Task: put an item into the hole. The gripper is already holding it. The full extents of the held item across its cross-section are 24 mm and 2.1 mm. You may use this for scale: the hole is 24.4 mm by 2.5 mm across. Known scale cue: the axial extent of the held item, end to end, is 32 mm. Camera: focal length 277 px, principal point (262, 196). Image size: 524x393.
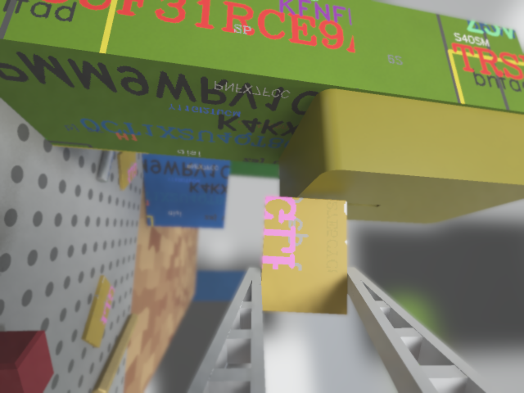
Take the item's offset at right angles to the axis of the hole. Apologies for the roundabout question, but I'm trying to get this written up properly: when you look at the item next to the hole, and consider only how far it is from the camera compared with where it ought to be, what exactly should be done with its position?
Move it farther from the camera
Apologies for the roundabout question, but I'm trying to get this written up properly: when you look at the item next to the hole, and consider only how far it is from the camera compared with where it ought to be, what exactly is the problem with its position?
It's too close to the camera
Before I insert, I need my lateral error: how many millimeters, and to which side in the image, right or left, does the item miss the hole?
12 mm, left
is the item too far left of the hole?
yes
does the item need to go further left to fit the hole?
no
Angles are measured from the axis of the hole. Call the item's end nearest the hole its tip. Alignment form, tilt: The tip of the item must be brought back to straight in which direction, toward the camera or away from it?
The tip must be brought back 5° away from the camera.
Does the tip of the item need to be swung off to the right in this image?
No.
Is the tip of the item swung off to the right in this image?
Yes.
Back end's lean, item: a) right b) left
b
